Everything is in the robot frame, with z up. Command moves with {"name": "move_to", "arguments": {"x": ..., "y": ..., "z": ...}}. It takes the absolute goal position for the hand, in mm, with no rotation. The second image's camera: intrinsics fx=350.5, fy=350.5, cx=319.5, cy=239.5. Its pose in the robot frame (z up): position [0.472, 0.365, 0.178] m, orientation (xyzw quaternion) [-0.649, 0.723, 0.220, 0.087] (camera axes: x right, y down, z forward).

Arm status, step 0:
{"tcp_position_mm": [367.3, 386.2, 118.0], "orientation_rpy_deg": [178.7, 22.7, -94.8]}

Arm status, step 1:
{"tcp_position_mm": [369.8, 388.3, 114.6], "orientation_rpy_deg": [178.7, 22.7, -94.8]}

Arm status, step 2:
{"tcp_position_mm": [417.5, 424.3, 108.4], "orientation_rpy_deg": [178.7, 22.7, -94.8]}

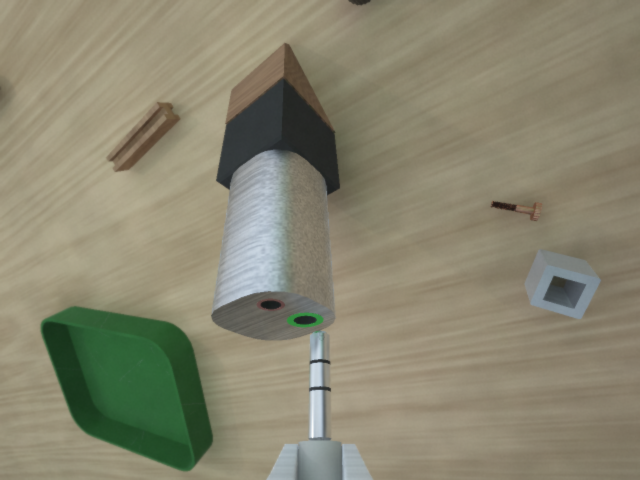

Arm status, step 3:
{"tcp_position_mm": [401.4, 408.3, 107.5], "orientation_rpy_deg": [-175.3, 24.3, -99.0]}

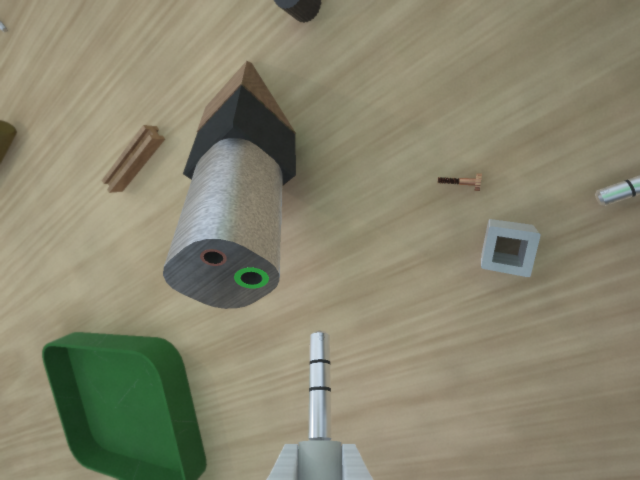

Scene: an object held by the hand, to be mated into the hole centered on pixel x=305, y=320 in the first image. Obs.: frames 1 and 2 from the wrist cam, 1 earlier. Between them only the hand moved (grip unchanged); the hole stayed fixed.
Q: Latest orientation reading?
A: [-175.3, 24.3, -99.0]
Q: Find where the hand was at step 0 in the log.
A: [367.3, 386.2, 118.0]
